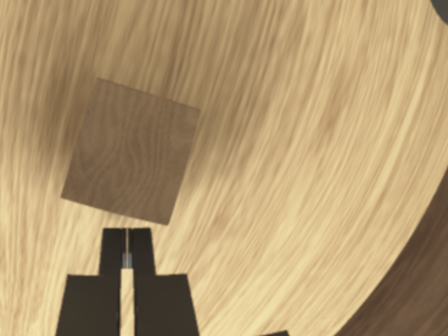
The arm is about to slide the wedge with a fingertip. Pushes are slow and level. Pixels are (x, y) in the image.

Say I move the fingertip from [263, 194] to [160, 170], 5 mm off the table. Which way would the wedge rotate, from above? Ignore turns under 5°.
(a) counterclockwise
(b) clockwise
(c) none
c
